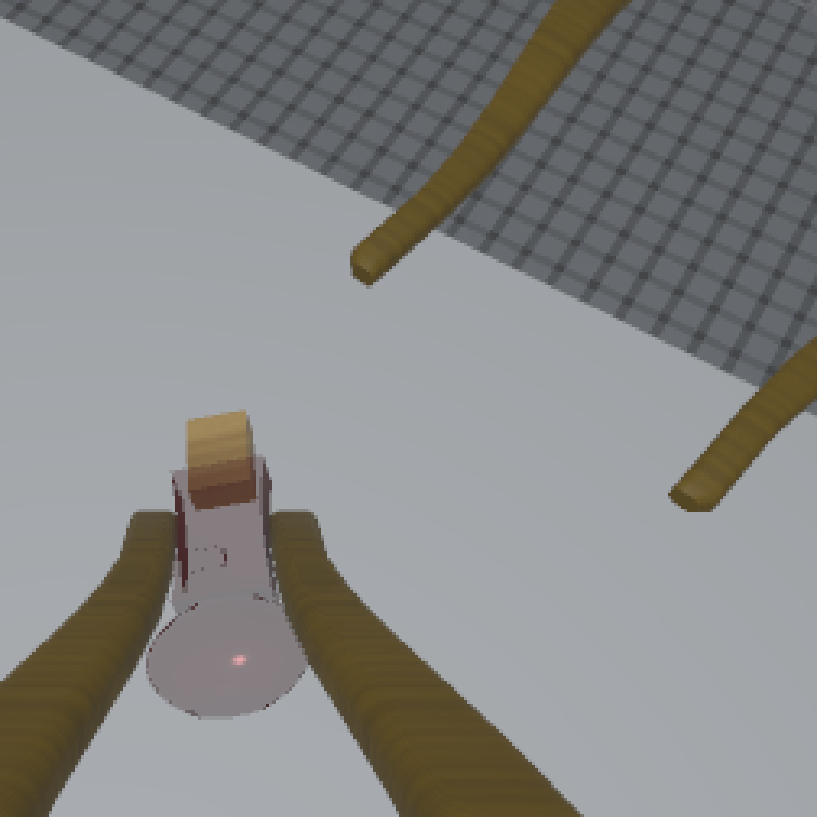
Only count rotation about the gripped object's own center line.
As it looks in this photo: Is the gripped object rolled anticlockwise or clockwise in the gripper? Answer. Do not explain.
Anticlockwise

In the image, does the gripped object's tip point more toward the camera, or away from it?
Away

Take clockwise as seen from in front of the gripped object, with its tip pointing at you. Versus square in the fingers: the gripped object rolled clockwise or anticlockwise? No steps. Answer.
Clockwise
